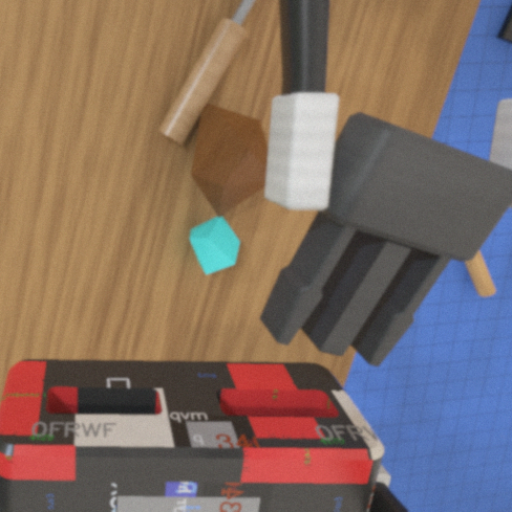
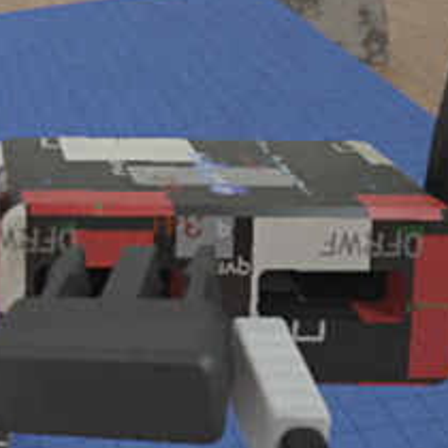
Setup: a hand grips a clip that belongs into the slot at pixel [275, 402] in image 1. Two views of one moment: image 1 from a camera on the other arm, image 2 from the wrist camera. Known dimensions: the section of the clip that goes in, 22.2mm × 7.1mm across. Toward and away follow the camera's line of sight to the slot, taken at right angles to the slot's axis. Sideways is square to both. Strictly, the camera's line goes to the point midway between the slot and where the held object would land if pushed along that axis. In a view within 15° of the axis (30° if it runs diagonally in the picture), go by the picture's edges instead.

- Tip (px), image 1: (318, 342)
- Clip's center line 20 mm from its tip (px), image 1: (382, 237)
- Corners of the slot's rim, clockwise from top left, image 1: (214, 388), (324, 390), (341, 417), (223, 416)
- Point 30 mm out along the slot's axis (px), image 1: (297, 271)
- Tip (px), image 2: (143, 269)
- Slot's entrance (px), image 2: (107, 292)
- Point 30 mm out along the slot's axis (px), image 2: (142, 393)
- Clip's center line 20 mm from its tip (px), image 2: (119, 333)
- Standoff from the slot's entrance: 23.8 mm
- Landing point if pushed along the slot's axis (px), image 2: (115, 205)
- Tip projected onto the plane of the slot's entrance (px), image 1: (296, 454)

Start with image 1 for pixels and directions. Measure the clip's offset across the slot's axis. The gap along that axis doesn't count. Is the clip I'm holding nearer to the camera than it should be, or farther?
It's nearer than it should be.

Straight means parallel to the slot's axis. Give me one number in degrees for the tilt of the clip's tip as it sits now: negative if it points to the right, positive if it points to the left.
+17°

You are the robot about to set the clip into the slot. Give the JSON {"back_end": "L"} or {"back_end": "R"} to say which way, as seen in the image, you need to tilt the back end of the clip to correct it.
{"back_end": "L"}

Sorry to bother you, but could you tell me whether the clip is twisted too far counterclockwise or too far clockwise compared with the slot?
Counterclockwise

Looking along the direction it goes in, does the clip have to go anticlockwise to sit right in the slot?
No

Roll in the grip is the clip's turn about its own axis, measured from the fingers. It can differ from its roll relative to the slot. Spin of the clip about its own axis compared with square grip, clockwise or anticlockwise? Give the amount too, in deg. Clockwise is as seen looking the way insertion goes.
8° anticlockwise
